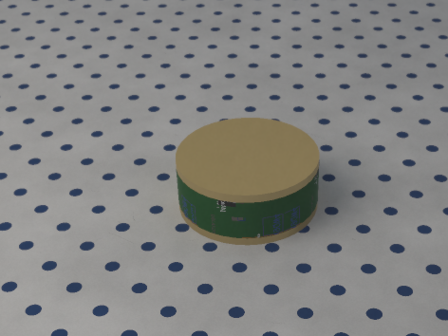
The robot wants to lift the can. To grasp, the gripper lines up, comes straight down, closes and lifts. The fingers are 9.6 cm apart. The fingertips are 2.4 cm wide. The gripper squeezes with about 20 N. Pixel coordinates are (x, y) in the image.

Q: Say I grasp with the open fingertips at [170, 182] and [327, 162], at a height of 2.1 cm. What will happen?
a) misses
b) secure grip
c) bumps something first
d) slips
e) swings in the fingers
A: b
